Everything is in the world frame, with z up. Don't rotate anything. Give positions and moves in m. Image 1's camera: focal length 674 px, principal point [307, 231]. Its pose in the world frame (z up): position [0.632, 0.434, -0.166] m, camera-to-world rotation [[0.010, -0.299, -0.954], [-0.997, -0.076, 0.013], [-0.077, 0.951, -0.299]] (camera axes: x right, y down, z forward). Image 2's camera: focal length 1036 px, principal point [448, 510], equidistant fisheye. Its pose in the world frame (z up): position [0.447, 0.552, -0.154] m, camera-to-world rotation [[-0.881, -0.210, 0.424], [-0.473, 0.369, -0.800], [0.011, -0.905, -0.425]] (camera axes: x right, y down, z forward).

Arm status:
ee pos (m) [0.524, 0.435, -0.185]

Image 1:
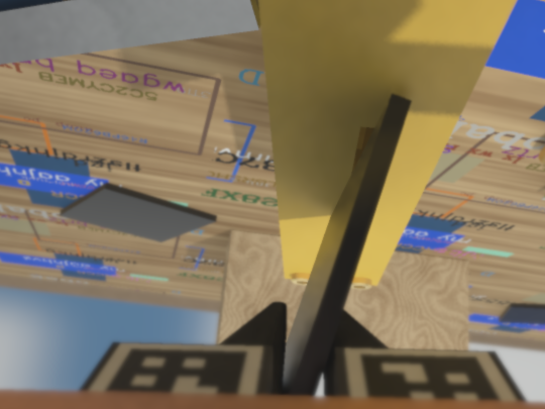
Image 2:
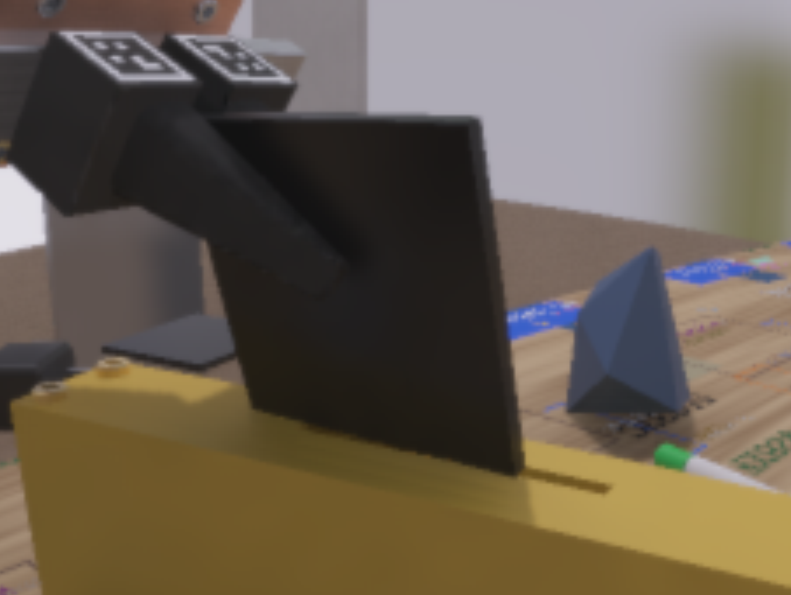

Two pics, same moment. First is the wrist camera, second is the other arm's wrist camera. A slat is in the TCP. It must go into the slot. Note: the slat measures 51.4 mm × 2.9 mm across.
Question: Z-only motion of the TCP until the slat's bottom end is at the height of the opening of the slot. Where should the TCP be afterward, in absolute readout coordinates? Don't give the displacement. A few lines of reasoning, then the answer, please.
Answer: Now at [0.524, 0.435, -0.185]
Move by [0.000, 0.000, -0.001]
x: 0.524 + 0.000 = 0.524
y: 0.435 + 0.000 = 0.435
z: -0.185 - 0.001 = -0.186
Answer: [0.524, 0.435, -0.186]
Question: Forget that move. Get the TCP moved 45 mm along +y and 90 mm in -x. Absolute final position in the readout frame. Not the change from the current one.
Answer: [0.434, 0.480, -0.185]
